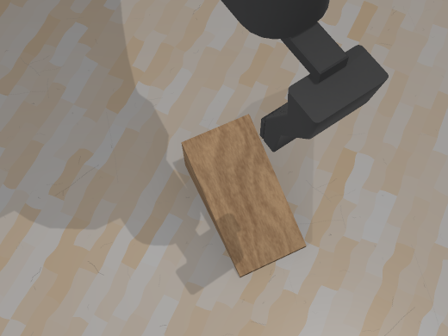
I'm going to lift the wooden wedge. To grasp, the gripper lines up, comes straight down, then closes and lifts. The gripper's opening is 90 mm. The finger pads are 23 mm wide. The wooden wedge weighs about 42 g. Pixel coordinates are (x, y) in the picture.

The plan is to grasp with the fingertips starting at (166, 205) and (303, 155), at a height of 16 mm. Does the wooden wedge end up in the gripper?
Yes
